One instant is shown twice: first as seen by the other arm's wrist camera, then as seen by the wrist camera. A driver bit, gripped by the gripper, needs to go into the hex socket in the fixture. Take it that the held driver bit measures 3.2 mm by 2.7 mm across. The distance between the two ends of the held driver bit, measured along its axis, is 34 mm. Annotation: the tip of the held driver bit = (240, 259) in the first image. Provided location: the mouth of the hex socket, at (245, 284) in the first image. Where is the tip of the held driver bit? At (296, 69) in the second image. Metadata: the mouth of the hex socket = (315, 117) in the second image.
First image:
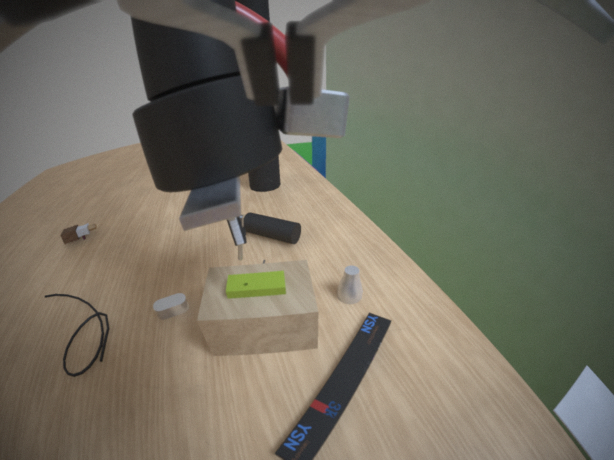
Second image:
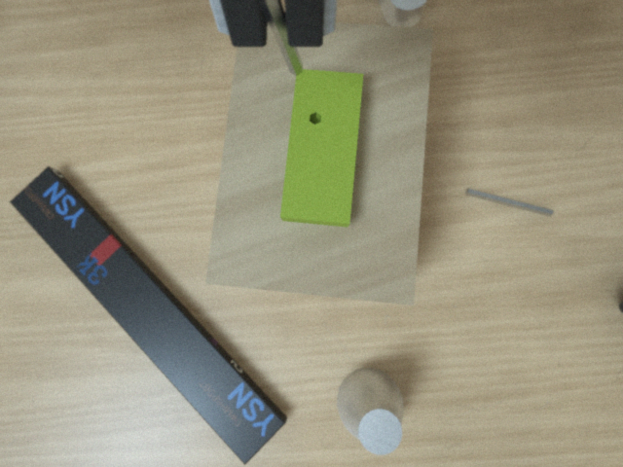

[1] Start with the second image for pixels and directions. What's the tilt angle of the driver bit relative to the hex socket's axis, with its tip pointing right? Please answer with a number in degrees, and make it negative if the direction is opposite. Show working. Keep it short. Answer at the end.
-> Tip at (296, 69)
20 mm back along its center line: (277, 20)
If it were straight, that would be at (287, 1)
The difference has a component of 11.6 px left
At about 6.14 px/mm, that's 11.6 / 6.14 = 1.9 mm
Its back end leans asin(1.9 / 20) = 5° that way, so its tip points right
=> 5

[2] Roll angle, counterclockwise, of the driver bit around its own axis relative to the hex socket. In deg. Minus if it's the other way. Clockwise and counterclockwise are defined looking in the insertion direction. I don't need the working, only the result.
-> 6

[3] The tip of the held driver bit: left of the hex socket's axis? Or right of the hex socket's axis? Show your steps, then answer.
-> Tip at (296, 69), hex socket at (315, 117)
Gap along the axis ≈ 25.1 mm
Pushed straight in, it lands at (303, 118)
Its miss has a component of 12.3 px left
Scale that way ≈ 3.57 px/mm
Offset = 12.3 / 3.57 = 3.4 mm
=> left

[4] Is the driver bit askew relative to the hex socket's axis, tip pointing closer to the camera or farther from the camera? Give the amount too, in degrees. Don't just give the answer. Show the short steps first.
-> If it were straight, the driver bit would be seen about 31° from end-on
It's seen about 23° from end-on
Its back end leans 31 - 23 = 8° closer to the camera, so its tip points farther from the camera
=> 8° farther
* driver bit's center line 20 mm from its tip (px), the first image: (240, 234)
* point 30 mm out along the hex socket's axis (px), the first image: (238, 250)
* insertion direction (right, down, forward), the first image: [0.02, 0.86, 0.51]
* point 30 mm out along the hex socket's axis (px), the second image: (311, 55)
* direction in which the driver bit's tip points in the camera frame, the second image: [0.12, -0.03, 0.99]
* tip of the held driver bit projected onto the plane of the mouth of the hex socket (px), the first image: (245, 287)
